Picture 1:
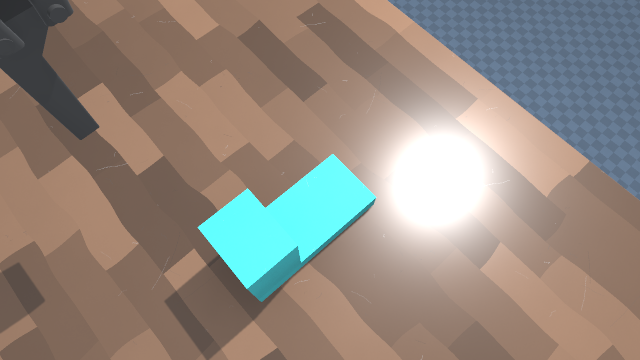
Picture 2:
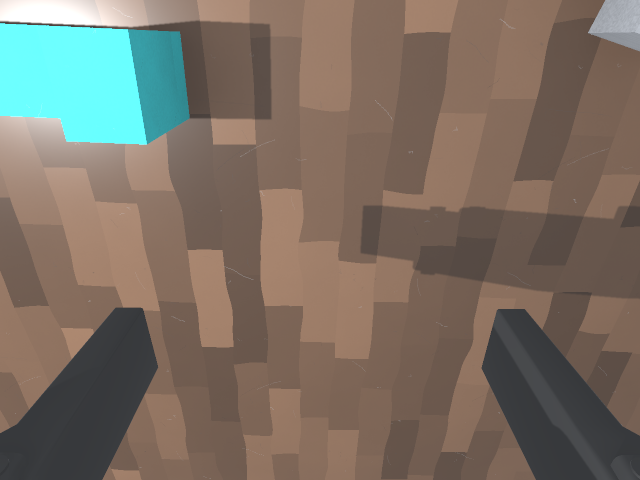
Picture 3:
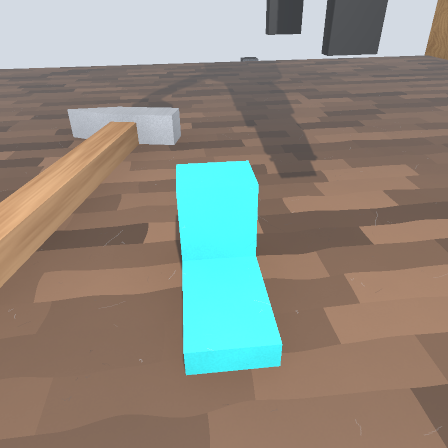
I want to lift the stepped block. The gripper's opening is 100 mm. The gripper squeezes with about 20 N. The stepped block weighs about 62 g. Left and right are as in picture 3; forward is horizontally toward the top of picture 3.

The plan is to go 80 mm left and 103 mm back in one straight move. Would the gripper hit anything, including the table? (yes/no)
no
